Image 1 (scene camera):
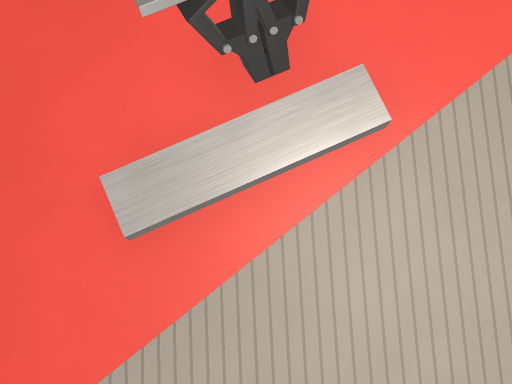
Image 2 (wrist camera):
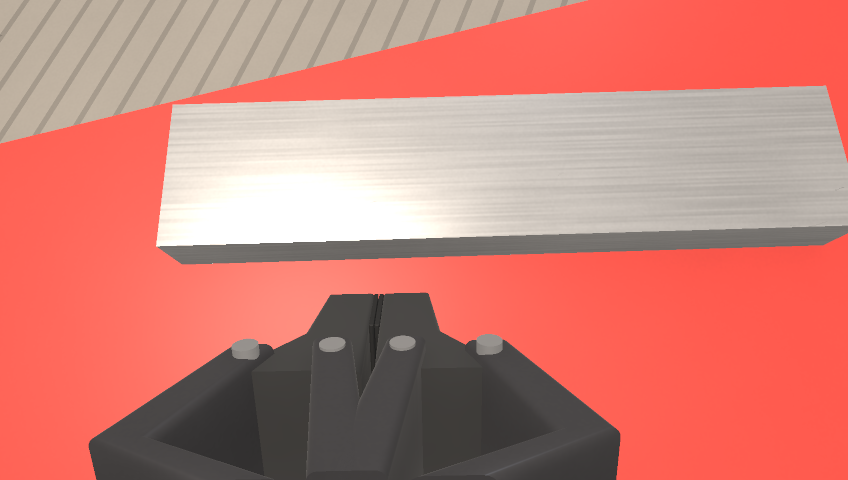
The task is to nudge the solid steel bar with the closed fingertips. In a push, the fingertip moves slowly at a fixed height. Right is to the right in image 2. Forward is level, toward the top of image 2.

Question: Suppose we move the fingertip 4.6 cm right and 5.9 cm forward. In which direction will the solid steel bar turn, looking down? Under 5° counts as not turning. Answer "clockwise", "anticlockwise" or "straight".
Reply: straight
